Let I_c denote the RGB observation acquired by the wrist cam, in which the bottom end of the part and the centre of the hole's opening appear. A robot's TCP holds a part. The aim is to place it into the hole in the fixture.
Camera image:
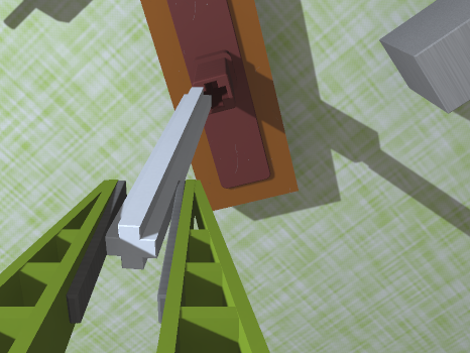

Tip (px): (197, 100)
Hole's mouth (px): (214, 95)
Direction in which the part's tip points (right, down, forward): [0.10, -0.37, 0.92]
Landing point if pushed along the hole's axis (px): (198, 94)
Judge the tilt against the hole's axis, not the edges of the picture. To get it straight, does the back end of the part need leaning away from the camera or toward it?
Toward the camera
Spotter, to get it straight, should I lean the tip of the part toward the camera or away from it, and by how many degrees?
Away from the camera, 3°
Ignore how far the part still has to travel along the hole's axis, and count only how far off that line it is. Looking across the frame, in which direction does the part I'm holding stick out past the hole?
To the left.
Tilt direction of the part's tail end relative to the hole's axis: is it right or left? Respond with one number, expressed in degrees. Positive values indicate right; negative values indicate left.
-6
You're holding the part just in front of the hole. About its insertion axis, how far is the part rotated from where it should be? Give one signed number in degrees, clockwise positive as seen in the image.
+15°
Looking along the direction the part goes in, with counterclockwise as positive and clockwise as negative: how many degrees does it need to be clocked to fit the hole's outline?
15°
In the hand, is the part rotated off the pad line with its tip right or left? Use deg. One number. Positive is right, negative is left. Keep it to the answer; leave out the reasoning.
6
